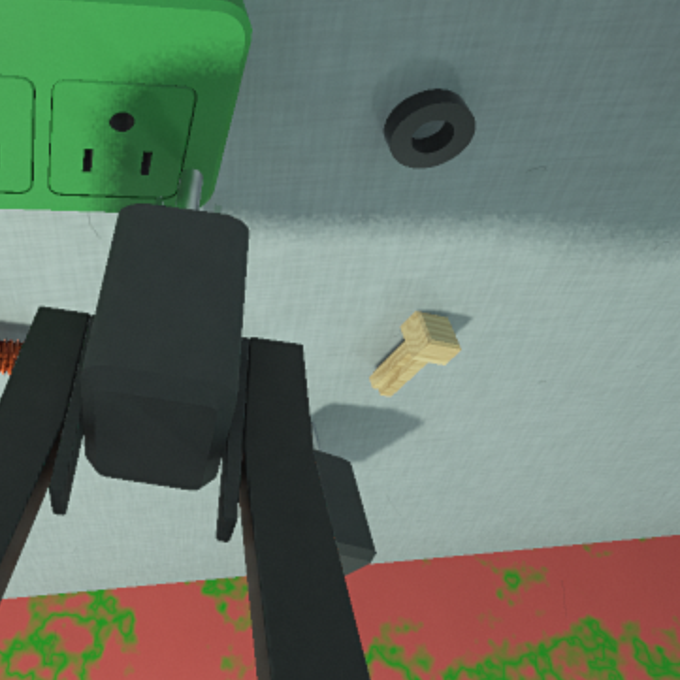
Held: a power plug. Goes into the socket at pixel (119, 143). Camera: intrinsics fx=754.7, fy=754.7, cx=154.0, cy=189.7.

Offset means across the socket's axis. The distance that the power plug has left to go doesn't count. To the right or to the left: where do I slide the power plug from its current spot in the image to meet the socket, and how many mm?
To the left, 13.7 mm
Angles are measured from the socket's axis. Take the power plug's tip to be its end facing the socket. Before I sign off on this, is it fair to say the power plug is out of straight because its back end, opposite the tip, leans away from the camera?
Yes
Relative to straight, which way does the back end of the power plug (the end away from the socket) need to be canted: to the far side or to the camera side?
Camera side
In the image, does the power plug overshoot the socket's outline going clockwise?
No.
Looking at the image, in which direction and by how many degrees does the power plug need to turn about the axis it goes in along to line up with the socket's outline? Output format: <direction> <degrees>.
clockwise 5
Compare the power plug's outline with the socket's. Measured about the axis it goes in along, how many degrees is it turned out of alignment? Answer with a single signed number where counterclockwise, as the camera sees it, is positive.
+5 degrees
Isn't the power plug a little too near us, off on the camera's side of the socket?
No
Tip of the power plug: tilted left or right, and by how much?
Right by 13°
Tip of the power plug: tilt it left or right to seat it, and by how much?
Left by 13°
